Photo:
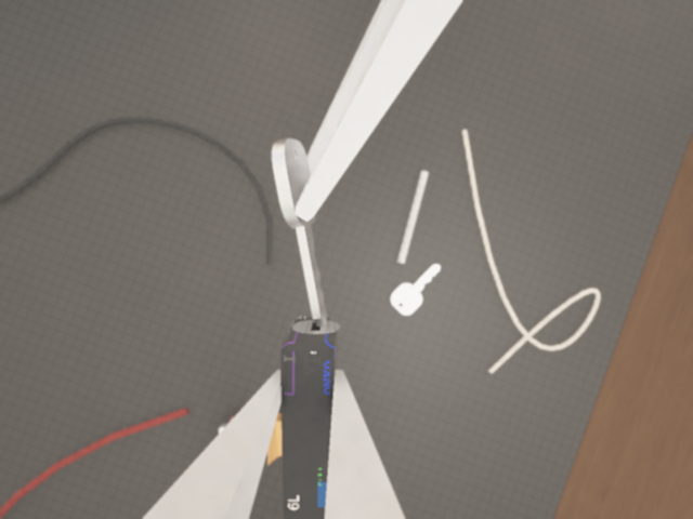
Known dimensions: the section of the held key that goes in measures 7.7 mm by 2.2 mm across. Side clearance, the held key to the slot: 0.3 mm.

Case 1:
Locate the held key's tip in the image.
(322,324)

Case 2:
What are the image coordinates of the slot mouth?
(316,326)

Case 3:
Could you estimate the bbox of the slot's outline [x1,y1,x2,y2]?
[310, 322, 321, 331]

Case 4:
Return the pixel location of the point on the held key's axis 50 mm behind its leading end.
(289,149)

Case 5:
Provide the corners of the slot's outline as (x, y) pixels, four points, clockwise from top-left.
(312,322), (321,322), (320,331), (310,330)

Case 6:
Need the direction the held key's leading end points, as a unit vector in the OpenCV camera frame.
[0.17, 0.98, 0.14]

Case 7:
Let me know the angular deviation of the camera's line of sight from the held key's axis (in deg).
75°

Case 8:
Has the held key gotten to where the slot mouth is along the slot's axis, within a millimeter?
Yes

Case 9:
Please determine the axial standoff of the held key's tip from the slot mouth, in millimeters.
0 mm

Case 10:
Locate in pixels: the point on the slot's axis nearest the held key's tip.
(316,325)

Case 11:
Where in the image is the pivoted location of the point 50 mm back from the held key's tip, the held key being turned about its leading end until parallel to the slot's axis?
(322,146)

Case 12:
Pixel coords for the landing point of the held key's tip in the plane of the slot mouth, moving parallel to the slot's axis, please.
(322,326)

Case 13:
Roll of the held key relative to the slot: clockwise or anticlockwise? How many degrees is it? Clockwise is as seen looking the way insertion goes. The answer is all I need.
Clockwise, 10°

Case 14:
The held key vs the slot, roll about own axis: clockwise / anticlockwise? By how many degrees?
Clockwise, 10°

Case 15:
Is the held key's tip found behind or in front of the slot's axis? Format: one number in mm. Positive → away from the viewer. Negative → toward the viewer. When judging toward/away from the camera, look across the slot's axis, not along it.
1

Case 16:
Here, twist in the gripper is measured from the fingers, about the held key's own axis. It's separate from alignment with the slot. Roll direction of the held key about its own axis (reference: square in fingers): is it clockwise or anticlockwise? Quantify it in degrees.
Clockwise, 23°

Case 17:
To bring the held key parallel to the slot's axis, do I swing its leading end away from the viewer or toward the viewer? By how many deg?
Away, 1°
